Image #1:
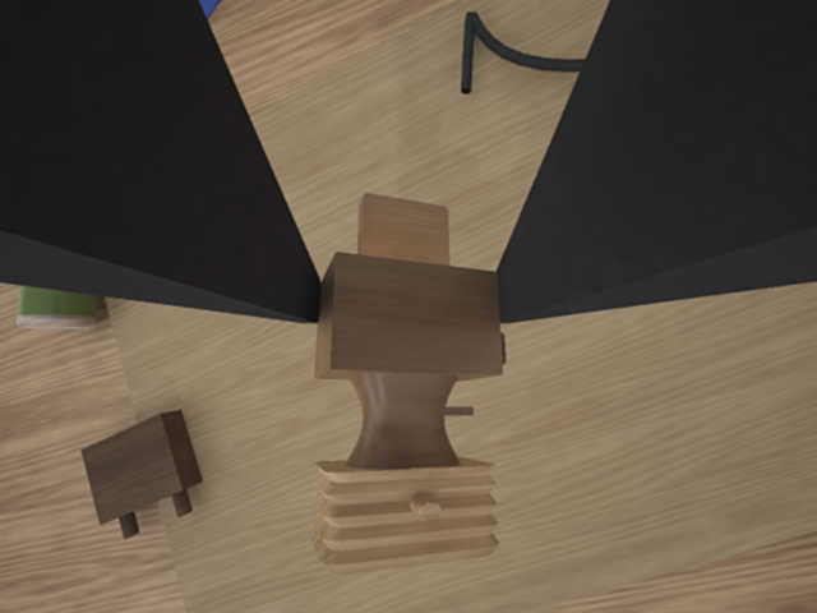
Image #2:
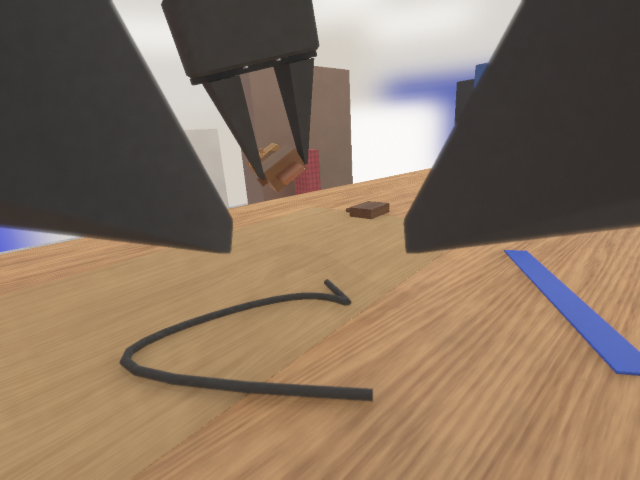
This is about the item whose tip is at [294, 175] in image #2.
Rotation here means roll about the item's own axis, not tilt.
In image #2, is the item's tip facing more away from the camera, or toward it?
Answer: toward
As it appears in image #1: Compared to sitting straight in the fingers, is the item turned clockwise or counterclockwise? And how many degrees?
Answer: clockwise, 19°
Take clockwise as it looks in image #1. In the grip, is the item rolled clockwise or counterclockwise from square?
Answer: clockwise
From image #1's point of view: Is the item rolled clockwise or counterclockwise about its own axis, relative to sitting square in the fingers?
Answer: clockwise
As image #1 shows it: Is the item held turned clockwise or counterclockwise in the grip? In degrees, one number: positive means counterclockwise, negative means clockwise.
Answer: -19
